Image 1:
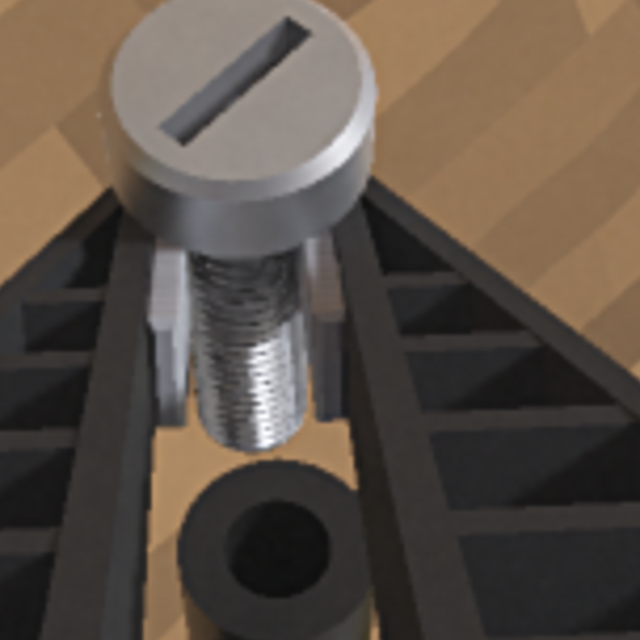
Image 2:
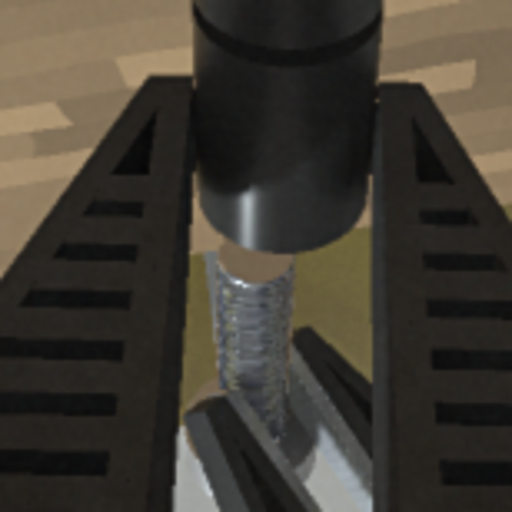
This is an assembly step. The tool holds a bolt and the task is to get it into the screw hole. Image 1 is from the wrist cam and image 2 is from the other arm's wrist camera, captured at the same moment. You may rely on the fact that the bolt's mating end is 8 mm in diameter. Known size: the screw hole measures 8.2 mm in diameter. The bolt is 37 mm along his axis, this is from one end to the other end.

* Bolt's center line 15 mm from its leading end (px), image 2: (254, 343)
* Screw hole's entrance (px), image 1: (277, 548)

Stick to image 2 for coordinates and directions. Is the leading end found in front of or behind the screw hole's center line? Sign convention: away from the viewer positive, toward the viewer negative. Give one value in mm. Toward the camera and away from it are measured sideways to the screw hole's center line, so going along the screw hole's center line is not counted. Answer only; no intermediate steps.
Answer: 4.3

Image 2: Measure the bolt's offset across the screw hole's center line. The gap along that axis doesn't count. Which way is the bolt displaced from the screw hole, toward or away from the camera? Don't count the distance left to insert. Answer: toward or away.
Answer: away
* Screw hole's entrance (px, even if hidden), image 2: (282, 188)
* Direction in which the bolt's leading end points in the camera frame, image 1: [0.02, 0.51, 0.86]

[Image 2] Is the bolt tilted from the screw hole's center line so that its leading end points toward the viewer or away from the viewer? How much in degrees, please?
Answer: 1 deg toward

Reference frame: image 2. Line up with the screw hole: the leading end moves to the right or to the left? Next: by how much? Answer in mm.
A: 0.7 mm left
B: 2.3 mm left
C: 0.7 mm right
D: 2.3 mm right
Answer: D

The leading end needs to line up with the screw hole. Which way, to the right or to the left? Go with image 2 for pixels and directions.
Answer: Right
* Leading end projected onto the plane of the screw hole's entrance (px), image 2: (257, 153)

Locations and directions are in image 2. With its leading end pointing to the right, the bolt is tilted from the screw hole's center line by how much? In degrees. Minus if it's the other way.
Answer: 1
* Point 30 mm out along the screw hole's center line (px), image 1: (273, 355)
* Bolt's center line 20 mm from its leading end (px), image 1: (244, 250)
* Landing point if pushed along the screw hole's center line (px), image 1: (255, 494)
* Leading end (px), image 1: (251, 407)
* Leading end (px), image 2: (256, 253)
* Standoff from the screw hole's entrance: 14.5 mm

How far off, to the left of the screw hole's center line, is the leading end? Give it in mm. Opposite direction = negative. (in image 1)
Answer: 1.6

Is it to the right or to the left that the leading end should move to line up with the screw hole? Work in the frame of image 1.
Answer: Right
